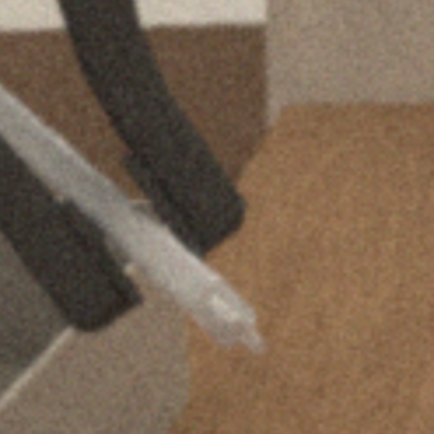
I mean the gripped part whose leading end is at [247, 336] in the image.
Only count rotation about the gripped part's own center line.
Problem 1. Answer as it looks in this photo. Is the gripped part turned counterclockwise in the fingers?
yes

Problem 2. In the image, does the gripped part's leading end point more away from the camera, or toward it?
toward
